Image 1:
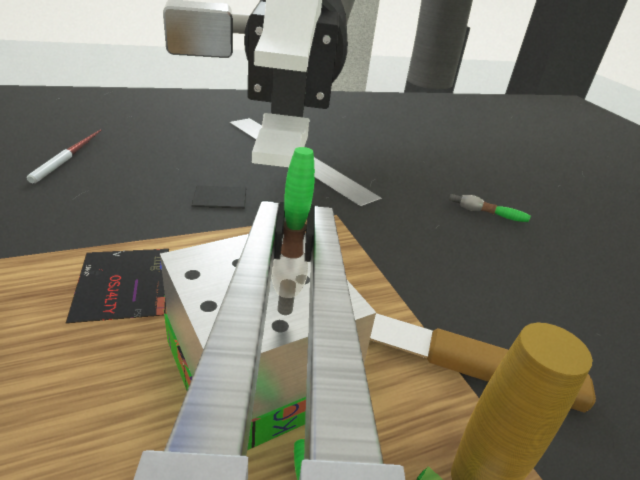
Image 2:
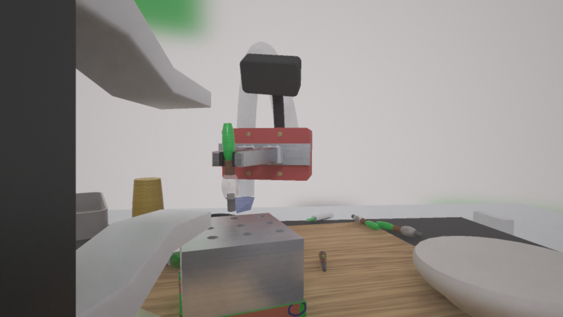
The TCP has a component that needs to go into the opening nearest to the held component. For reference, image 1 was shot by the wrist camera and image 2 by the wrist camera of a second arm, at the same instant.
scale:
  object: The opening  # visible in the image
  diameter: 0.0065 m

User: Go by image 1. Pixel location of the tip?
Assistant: (285, 310)
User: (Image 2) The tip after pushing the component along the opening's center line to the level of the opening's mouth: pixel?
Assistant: (231, 219)
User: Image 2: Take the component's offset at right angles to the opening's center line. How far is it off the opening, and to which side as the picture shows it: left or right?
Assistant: 2.0 mm to the left
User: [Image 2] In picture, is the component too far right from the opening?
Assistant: No
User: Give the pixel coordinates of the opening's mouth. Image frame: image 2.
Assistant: (234, 218)
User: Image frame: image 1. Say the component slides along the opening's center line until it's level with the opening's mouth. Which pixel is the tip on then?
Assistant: (284, 321)
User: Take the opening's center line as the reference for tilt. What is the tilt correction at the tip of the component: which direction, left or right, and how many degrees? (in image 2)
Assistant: Left, 2°
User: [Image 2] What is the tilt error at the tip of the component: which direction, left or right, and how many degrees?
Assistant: Right, 2°
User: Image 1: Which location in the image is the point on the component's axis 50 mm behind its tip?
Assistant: (299, 190)
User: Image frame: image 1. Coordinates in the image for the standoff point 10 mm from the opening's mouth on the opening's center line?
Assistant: (281, 306)
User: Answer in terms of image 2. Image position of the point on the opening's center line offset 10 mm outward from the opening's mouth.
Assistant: (234, 204)
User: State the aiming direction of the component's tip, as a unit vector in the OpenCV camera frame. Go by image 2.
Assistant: [0.03, 1.00, 0.08]
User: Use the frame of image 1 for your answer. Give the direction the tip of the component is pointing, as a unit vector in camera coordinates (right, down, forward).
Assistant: [-0.13, 0.83, 0.54]
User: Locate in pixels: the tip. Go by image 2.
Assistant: (231, 210)
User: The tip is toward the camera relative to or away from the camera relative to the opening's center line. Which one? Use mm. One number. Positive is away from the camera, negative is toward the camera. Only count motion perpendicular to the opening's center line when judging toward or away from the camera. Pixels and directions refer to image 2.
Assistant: -1.8
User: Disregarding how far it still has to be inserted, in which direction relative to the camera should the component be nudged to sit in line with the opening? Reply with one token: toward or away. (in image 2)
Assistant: away
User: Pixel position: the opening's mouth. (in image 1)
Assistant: (280, 325)
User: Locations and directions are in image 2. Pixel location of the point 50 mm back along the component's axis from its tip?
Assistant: (228, 141)
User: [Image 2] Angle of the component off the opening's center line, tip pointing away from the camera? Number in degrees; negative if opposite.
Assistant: 1
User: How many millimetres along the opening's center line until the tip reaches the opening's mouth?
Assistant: 5.9 mm
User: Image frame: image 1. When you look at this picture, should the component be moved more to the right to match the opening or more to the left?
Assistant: left
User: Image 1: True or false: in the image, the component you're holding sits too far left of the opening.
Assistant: False
